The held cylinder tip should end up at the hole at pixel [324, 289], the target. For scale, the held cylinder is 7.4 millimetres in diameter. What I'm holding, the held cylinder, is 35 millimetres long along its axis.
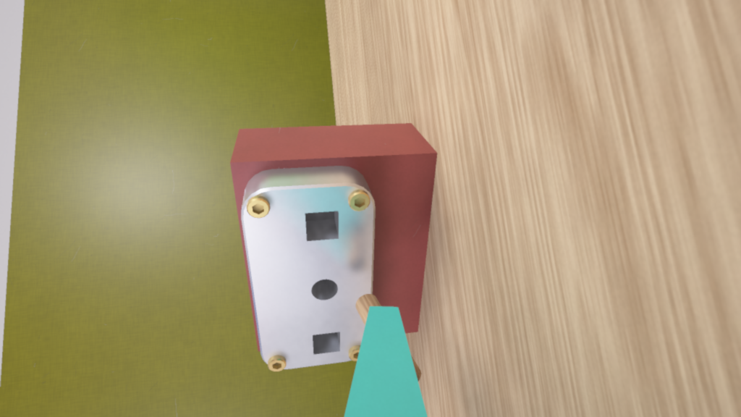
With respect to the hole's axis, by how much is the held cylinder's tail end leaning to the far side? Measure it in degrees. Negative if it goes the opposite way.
-4
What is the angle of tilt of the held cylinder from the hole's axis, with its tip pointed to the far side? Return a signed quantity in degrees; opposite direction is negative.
4
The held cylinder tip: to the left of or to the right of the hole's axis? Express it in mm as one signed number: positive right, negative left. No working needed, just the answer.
12.5
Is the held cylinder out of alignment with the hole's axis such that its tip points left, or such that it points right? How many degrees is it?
left, 10°
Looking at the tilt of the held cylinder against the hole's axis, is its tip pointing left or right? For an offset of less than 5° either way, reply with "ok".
left
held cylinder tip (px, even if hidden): (365, 301)
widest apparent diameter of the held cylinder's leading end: 16 px
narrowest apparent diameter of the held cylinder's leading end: 13 px
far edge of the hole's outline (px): (326, 299)
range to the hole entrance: 14.7 cm
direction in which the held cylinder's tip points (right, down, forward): [-0.33, -0.38, 0.86]
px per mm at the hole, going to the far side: 2.3
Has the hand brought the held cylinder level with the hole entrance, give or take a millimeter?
no
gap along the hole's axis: 9.5 mm
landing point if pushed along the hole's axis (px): (360, 283)
